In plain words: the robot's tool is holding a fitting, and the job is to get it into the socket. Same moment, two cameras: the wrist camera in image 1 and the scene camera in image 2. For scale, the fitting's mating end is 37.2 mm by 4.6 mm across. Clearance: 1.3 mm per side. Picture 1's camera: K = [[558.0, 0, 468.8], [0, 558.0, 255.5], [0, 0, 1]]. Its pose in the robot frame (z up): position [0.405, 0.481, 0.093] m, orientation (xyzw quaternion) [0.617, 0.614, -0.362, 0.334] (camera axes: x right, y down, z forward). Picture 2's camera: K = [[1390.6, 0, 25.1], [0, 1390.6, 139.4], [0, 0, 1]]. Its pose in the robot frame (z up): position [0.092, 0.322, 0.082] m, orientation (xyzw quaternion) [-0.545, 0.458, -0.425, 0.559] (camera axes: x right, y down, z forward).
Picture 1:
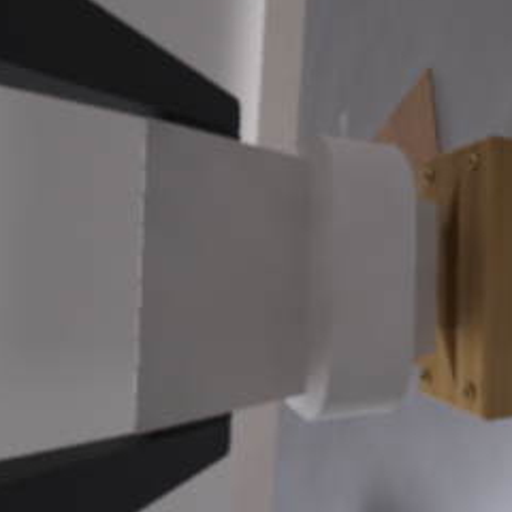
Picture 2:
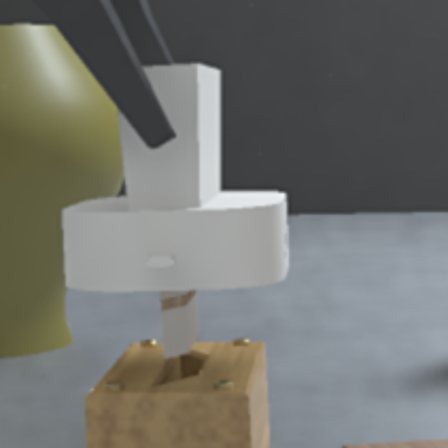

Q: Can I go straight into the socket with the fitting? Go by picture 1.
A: Yes. It's lined up and straight, so slide it straight in.
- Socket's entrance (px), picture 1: (448, 277)
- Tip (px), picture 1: (432, 277)
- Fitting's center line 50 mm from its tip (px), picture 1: (210, 274)
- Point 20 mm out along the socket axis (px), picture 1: (373, 276)
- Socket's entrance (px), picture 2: (184, 364)
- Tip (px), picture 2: (183, 344)
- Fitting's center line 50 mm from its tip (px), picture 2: (173, 123)
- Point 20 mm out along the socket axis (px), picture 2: (180, 276)
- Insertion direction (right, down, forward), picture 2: [0.05, 1.00, 0.01]
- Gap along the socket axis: 4.5 mm
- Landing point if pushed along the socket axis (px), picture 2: (184, 364)
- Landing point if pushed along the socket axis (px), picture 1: (448, 277)

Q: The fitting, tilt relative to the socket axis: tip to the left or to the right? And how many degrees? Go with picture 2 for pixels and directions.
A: 0 deg

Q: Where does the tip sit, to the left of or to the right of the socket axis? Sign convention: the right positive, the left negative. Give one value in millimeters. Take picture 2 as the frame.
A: 0.0
